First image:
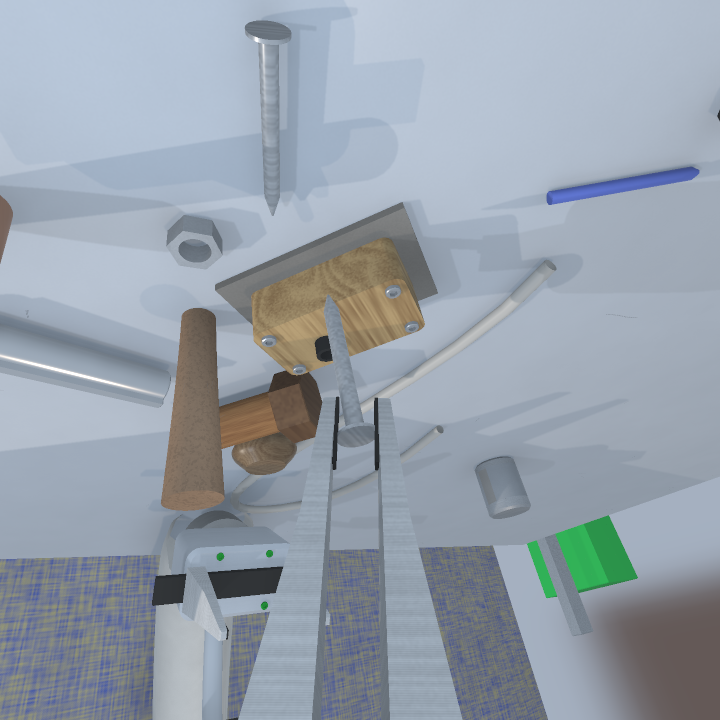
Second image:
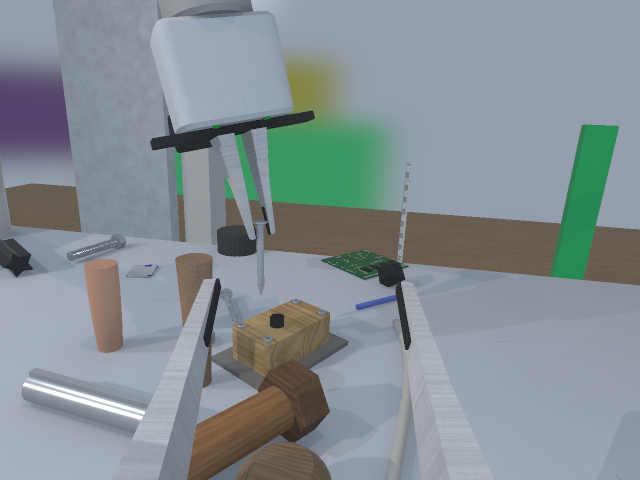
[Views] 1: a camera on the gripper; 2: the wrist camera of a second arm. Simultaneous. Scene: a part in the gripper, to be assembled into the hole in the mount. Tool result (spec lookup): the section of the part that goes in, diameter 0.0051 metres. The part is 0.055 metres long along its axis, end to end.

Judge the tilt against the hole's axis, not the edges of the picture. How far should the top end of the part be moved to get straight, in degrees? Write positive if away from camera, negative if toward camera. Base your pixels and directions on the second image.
-5°
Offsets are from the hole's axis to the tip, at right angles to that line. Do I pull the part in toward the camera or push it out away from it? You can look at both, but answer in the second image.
Pull it in toward the camera, 34.2 mm.
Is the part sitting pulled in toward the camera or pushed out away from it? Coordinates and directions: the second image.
Pushed out away from the camera, 34.2 mm.
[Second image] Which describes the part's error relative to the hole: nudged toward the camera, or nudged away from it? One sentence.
It's nudged away from the camera.
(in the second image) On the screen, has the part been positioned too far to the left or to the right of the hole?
It has been positioned too far to the left.
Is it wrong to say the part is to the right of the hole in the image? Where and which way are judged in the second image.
Yes
